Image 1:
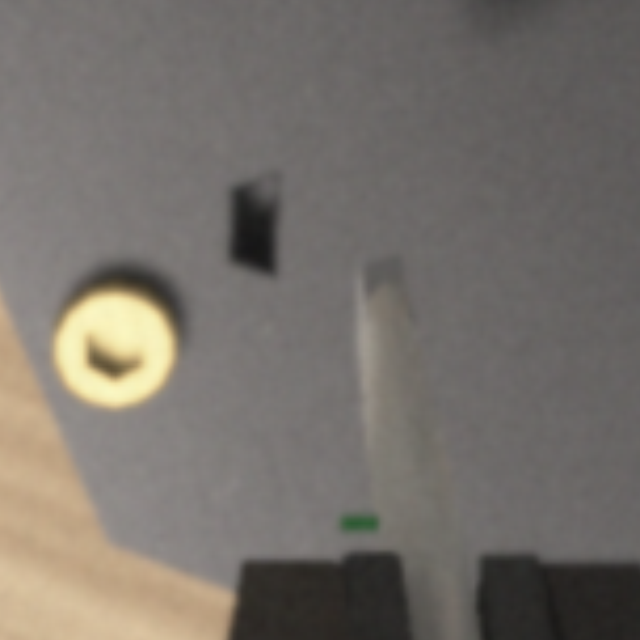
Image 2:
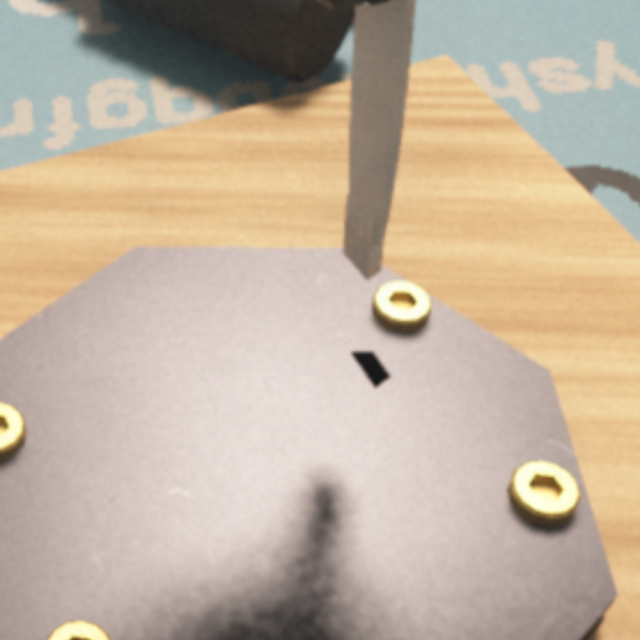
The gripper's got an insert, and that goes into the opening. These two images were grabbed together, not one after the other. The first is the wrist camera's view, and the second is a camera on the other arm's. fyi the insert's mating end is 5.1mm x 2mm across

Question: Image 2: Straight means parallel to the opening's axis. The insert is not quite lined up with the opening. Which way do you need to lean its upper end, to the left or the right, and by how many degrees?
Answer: To the right, 4°

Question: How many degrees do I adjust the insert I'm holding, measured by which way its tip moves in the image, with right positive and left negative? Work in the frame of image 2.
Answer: -4°

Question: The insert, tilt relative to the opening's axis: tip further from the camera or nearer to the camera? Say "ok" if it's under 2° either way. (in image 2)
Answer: nearer

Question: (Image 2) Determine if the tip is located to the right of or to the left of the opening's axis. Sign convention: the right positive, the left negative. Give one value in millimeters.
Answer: -2.9

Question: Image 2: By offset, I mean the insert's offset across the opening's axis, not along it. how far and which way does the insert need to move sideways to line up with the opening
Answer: 2.9 mm right

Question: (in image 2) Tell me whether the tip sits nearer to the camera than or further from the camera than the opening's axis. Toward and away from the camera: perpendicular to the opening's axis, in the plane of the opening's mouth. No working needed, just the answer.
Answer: nearer

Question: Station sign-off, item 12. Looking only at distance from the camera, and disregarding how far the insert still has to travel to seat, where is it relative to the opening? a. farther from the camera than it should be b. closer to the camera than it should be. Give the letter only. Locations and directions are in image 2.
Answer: b
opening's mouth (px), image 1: (253, 225)
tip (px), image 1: (378, 301)
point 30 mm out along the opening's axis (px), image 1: (278, 401)
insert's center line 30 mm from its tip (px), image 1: (432, 611)
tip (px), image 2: (363, 264)
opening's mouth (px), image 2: (372, 366)
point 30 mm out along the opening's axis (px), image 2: (410, 173)
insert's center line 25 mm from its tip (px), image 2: (381, 49)
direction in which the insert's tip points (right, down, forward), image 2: [0.08, 0.79, 0.60]
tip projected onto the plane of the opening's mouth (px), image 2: (341, 391)
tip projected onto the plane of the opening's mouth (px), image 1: (349, 191)

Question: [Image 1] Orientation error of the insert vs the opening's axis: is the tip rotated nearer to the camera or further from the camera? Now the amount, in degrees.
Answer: nearer, 7°
